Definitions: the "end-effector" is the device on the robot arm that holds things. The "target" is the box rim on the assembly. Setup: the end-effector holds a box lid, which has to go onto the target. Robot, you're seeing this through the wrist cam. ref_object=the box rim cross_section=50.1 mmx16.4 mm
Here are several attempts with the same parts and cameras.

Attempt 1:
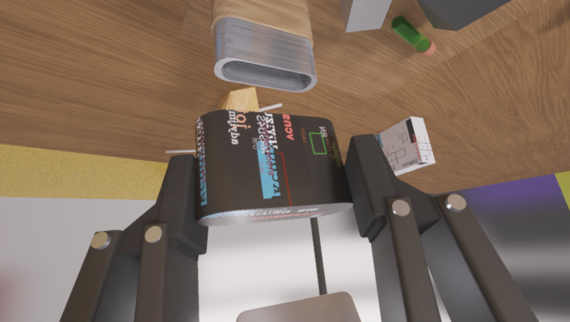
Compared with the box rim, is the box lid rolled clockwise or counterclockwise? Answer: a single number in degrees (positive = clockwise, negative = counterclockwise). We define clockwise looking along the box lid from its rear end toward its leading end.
-2
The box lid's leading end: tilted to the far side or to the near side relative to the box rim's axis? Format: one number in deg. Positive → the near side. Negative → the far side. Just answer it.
-6
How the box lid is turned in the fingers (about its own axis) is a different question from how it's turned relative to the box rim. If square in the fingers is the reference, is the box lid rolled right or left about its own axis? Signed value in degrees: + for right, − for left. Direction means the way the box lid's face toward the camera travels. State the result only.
25
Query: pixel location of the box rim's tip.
[268, 77]
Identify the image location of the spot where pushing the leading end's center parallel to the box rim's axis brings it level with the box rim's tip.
[263, 65]
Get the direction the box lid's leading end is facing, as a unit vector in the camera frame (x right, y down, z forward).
[-0.16, -0.91, 0.38]
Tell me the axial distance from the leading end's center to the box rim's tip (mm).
30.3

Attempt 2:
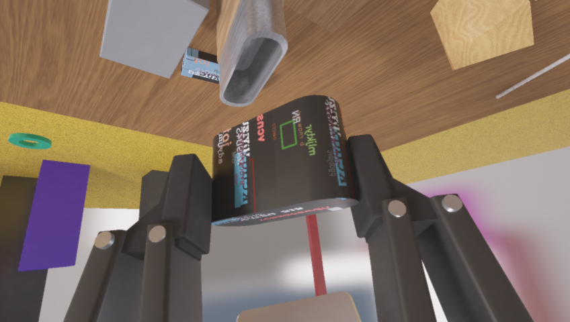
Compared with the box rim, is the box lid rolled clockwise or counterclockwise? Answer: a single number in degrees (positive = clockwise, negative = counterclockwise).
30
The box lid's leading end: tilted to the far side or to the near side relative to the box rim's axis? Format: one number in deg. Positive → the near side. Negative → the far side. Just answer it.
-2
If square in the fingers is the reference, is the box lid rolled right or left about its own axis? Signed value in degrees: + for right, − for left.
-30
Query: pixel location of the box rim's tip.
[249, 76]
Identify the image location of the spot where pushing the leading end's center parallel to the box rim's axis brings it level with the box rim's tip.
[267, 77]
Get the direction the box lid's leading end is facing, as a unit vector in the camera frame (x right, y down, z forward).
[-0.09, -0.93, 0.36]
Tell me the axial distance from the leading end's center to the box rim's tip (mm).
24.2

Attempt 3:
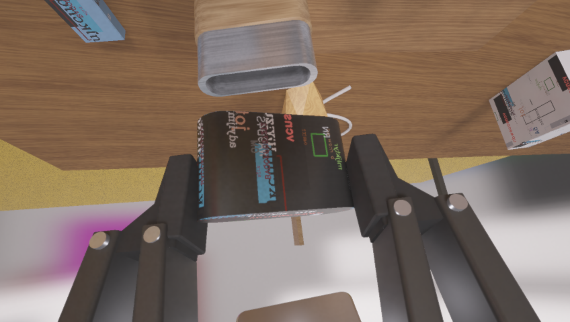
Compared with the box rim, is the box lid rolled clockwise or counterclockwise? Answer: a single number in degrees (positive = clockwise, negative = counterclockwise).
20
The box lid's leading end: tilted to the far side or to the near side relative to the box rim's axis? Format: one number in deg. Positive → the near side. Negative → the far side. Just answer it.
-1
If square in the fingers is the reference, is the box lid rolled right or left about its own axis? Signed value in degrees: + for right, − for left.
20
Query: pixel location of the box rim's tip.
[258, 81]
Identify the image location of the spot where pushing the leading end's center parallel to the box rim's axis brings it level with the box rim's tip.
[266, 80]
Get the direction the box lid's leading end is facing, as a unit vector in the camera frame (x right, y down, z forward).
[-0.10, -0.95, 0.29]
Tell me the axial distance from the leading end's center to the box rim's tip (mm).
21.6

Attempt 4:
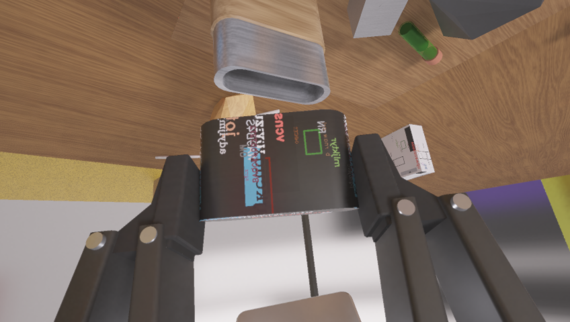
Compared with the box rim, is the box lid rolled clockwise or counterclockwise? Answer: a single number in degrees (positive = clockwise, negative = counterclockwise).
-29
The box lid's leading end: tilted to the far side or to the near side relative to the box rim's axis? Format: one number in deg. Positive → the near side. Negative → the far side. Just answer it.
2
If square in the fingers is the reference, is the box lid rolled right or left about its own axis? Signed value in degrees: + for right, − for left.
0
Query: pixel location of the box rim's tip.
[276, 88]
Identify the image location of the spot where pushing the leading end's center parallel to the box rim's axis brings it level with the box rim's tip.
[269, 90]
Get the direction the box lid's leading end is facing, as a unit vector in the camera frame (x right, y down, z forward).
[-0.08, -0.96, 0.26]
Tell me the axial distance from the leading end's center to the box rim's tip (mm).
16.3

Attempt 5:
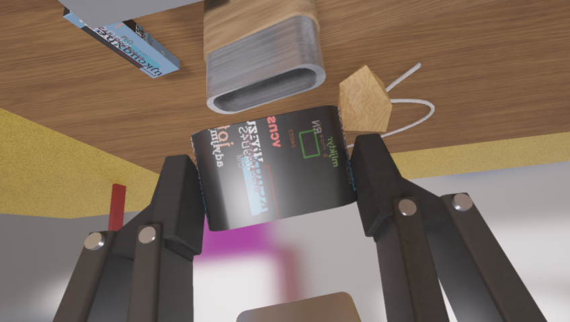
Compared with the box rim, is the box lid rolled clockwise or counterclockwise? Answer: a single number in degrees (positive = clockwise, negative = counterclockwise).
21
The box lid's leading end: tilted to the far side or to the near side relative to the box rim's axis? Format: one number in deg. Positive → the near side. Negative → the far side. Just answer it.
16
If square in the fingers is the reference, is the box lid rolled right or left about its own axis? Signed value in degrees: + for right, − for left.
1
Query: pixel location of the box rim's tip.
[263, 92]
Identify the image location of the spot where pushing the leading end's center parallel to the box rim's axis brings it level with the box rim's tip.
[262, 93]
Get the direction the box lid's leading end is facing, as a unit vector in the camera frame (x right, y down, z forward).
[-0.20, -0.98, 0.02]
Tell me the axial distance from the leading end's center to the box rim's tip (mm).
13.2

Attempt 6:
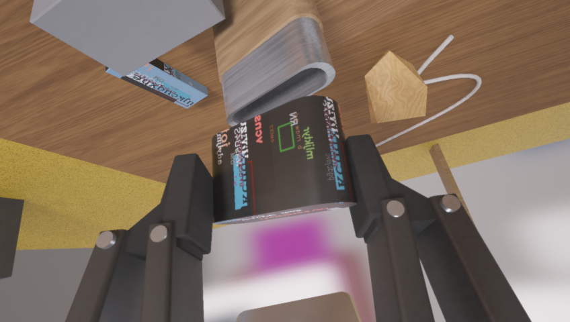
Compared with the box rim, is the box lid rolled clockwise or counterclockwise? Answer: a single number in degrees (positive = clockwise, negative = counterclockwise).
1
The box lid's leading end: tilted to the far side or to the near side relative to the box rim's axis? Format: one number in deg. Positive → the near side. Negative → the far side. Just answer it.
3
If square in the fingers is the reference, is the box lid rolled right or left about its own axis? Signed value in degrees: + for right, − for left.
-32
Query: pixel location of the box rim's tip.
[277, 100]
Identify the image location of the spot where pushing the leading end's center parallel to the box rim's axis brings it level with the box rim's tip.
[266, 106]
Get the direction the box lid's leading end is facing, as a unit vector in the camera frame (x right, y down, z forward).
[-0.10, -0.95, 0.29]
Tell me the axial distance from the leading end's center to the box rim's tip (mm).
9.4

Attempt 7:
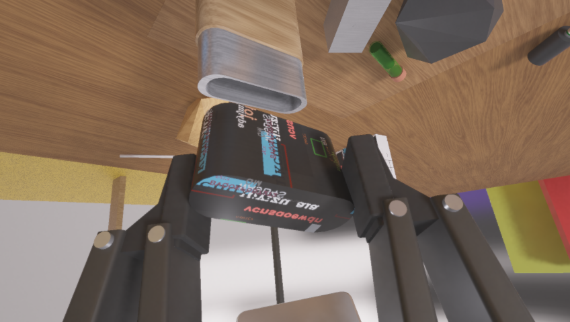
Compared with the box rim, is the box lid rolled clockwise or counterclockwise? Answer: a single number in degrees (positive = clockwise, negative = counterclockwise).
-5
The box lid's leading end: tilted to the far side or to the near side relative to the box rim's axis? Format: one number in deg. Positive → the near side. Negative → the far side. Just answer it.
-26
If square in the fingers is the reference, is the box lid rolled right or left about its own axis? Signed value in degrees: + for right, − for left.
31
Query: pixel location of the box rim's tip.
[257, 97]
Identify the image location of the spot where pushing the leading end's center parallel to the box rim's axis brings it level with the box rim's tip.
[267, 98]
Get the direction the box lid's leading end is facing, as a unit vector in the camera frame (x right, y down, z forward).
[-0.11, -0.72, 0.68]
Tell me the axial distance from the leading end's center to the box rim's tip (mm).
19.0

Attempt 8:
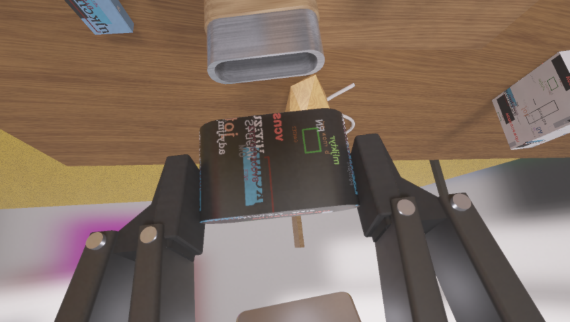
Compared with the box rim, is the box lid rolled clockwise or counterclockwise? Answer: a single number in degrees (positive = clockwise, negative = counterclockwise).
0
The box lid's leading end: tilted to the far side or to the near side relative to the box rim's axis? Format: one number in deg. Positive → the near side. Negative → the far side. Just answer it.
0
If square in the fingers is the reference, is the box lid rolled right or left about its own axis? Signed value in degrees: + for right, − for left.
0
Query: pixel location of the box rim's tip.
[266, 68]
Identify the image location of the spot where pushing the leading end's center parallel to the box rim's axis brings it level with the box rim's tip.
[266, 68]
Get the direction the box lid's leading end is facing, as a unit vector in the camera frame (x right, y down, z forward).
[-0.10, -0.95, 0.29]
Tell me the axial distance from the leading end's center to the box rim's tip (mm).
27.6
